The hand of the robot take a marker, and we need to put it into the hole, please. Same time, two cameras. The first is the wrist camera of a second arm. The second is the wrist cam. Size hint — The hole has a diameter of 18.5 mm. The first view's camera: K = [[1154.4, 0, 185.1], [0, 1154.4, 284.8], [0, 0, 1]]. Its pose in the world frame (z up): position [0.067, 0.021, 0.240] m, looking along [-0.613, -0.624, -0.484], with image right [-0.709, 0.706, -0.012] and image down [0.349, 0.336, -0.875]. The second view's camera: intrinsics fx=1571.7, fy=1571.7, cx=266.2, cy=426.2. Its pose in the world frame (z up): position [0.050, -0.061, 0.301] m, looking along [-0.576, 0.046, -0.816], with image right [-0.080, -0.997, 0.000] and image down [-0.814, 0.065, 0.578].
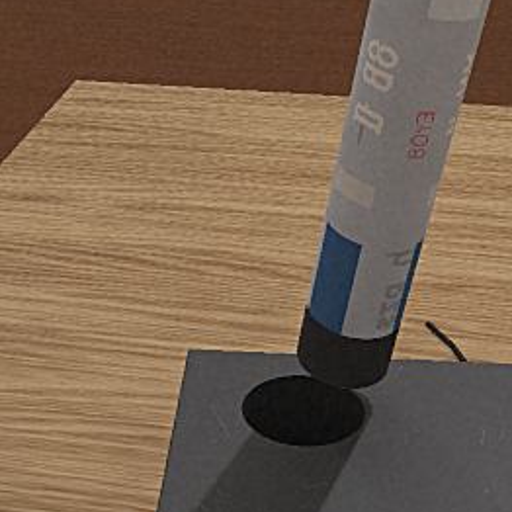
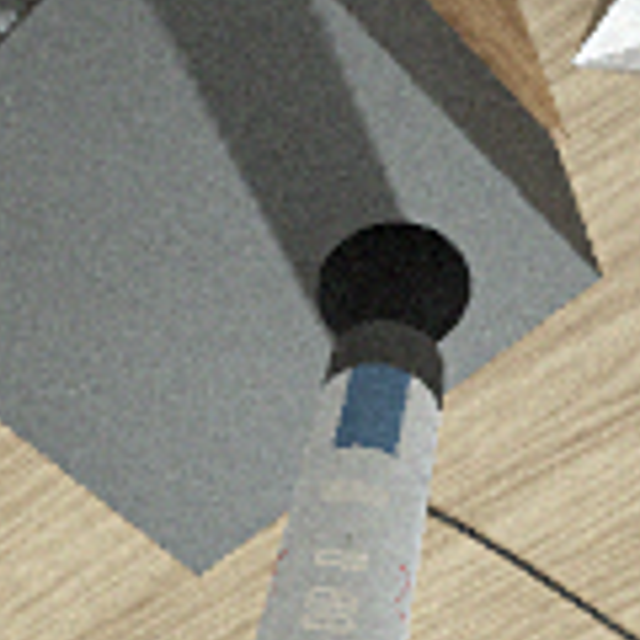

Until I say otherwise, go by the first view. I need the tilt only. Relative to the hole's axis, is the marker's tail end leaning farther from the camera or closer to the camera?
closer
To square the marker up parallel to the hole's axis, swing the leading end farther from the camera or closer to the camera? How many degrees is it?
7° closer
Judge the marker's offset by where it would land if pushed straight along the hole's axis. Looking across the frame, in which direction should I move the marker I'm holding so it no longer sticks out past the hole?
To the left.
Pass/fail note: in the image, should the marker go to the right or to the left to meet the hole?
To the left
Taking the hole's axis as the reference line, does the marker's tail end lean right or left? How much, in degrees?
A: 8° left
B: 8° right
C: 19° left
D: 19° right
B
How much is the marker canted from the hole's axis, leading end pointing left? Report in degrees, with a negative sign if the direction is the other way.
8
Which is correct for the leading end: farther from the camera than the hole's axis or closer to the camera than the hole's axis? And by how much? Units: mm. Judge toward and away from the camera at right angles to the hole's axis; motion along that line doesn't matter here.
4.8 mm farther
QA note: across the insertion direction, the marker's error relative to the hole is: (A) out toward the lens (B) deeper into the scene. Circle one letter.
B
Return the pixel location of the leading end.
(341, 362)
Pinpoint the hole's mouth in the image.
(303, 409)
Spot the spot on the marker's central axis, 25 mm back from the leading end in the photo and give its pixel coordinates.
(374, 225)
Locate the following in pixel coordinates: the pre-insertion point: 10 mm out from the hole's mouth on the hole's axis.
(305, 353)
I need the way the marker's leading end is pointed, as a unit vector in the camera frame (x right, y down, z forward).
[-0.11, 0.80, 0.59]
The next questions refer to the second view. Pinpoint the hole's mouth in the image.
(393, 290)
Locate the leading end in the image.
(387, 366)
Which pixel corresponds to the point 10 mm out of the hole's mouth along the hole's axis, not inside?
(399, 335)
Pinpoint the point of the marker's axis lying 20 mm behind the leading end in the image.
(367, 467)
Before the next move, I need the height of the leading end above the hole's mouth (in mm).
5.6
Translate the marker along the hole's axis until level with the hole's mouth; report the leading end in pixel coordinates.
(385, 341)
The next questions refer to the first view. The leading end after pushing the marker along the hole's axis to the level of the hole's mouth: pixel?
(339, 393)
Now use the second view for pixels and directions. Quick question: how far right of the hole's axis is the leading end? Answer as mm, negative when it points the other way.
-1.8
